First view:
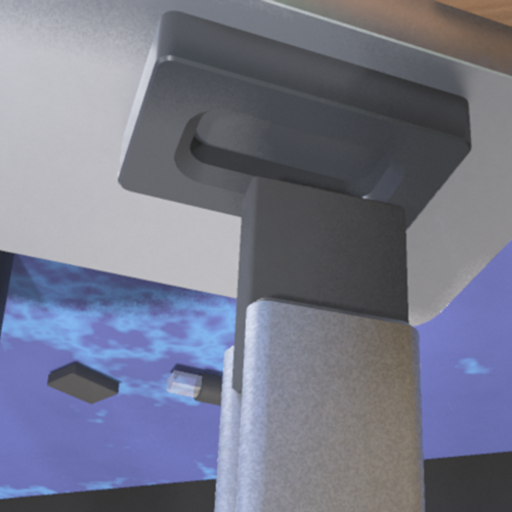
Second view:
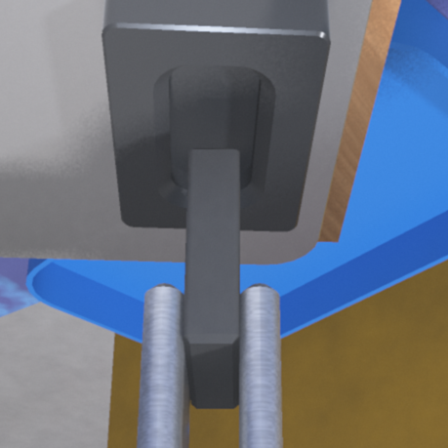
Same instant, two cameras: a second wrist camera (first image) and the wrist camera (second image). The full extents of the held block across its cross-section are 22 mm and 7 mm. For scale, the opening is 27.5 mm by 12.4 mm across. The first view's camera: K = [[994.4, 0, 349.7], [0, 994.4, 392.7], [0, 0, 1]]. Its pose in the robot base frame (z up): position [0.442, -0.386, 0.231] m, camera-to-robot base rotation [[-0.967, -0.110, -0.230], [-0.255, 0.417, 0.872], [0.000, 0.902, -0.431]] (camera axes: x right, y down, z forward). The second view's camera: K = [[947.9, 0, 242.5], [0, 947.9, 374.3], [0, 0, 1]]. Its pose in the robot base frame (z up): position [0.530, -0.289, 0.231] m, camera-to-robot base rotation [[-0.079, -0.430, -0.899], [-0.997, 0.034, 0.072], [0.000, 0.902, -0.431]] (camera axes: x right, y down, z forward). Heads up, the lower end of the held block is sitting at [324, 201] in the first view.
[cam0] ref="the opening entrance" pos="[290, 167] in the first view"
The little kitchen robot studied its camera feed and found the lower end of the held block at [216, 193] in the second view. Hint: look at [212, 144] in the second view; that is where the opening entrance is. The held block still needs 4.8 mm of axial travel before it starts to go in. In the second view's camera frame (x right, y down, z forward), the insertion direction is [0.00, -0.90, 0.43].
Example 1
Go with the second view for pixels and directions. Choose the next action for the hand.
Turn the held block 3° clockwise, as seen from its tail end. Move the held block 4.9 mm nearer to the camera. Then push it straight in.
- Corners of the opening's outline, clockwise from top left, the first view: [206, 114], [398, 165], [363, 214], [183, 170]
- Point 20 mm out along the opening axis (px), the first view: [286, 290]
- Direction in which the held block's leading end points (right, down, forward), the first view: [0.00, -0.90, 0.43]
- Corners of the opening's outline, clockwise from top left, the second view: [167, 74], [262, 78], [250, 202], [170, 200]
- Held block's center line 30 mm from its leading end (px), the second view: [213, 378]
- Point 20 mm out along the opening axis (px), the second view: [210, 263]
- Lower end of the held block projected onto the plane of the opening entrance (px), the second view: [216, 166]
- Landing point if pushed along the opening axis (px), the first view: [324, 173]
